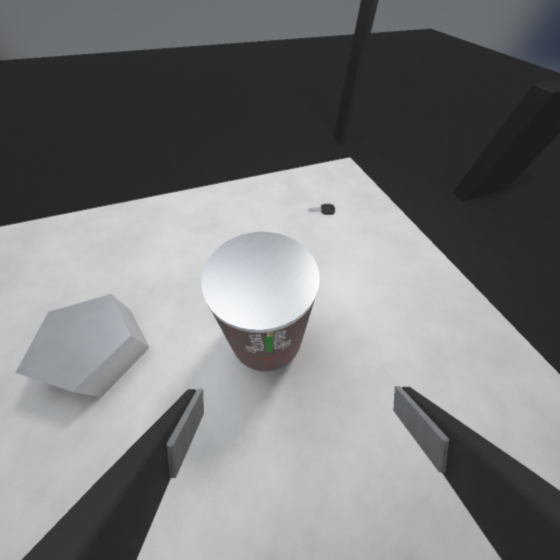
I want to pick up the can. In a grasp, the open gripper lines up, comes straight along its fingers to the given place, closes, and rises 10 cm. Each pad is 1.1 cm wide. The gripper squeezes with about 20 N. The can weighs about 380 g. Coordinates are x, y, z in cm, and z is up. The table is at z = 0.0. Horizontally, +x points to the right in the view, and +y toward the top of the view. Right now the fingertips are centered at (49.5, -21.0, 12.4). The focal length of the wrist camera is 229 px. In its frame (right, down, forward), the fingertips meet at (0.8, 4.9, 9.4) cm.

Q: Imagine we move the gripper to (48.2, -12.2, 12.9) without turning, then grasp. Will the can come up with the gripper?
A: No.

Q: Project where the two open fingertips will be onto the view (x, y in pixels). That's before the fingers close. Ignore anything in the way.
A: (206, 234) and (335, 234)

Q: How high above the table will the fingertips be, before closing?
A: 12.9 cm

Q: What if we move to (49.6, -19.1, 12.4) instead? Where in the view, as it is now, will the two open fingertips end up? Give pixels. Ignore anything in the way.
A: (212, 353) and (382, 351)

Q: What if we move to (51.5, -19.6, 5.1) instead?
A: (262, 388) and (371, 386)
